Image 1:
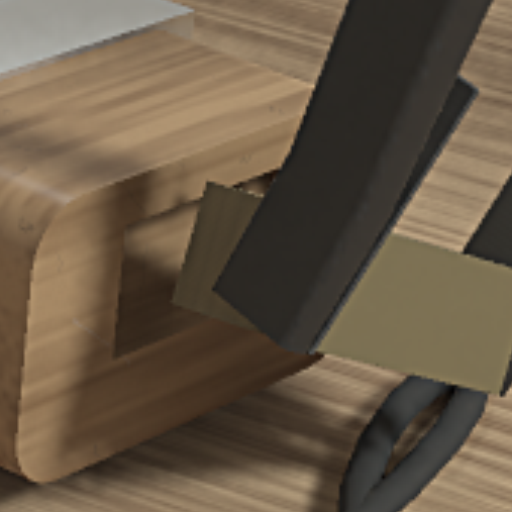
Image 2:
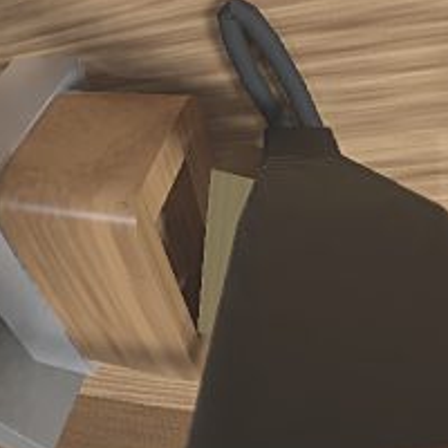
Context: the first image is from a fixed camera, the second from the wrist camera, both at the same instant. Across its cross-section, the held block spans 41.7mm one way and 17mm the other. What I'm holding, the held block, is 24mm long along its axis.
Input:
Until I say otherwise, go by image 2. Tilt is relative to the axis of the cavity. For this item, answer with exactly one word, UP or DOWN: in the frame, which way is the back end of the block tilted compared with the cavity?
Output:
DOWN
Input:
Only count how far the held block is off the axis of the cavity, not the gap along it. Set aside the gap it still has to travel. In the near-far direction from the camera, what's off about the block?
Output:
It's too near the camera.
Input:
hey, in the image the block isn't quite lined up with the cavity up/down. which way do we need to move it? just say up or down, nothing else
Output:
down
